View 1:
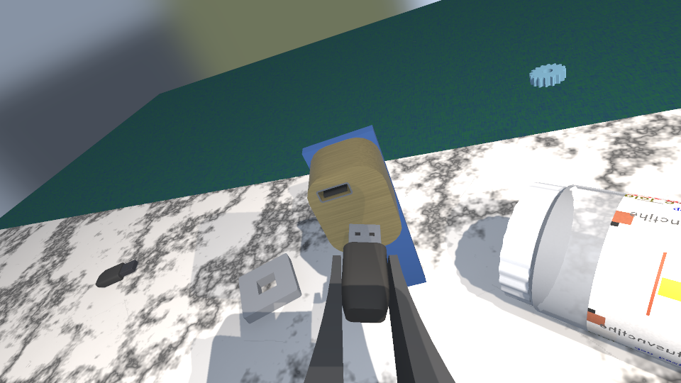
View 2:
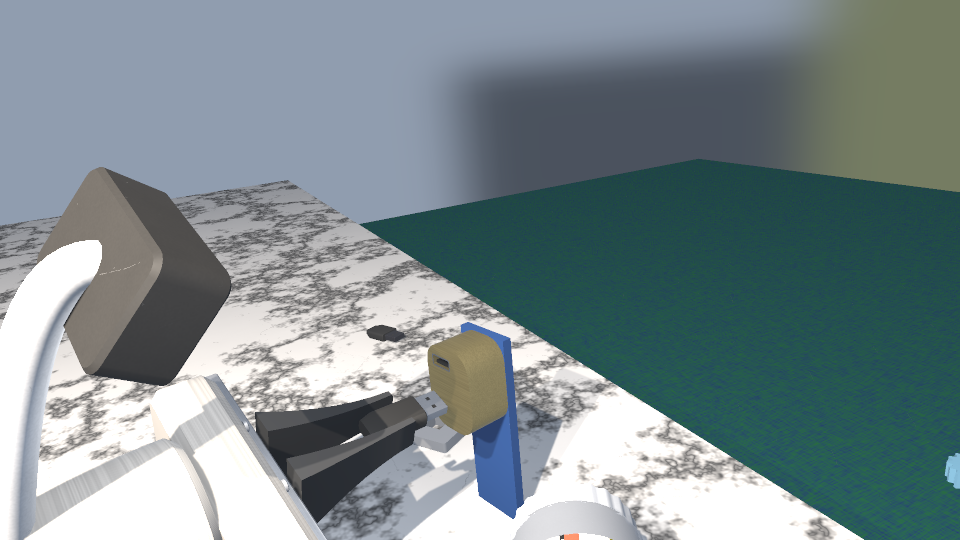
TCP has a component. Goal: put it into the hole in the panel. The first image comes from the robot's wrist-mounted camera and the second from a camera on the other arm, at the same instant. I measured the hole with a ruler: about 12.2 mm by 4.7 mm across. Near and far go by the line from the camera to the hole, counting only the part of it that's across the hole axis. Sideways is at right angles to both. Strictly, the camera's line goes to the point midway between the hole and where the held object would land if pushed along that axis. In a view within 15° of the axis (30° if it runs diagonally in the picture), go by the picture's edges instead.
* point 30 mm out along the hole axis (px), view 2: (387, 385)
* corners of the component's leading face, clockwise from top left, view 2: (434, 390), (448, 406), (447, 413), (433, 396)
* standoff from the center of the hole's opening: 7.3 mm
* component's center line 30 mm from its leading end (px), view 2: (384, 425)
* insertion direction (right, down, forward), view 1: [-0.01, -0.59, 0.80]
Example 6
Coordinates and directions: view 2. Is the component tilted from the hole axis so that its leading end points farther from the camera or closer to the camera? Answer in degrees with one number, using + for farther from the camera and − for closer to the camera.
-2
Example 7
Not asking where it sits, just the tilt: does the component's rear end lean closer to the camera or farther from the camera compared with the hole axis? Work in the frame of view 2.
farther
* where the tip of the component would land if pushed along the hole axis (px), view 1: (363, 216)
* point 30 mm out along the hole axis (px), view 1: (334, 248)
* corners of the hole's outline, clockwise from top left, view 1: (317, 192), (347, 183), (351, 192), (322, 201)
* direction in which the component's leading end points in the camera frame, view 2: [0.80, -0.24, 0.55]
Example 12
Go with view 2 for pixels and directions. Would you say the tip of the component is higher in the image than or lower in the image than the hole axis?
lower
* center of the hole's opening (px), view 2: (440, 362)
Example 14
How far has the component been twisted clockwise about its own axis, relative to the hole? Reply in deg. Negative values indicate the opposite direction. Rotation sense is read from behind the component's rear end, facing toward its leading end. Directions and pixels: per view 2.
20
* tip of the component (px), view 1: (364, 228)
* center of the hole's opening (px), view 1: (334, 192)
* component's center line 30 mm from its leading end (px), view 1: (365, 290)
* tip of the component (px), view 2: (440, 401)
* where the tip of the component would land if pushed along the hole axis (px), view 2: (452, 395)
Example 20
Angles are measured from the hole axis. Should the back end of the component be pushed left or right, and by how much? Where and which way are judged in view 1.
Right, 3°
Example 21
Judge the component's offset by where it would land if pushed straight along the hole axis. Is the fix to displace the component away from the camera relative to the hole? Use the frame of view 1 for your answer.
No
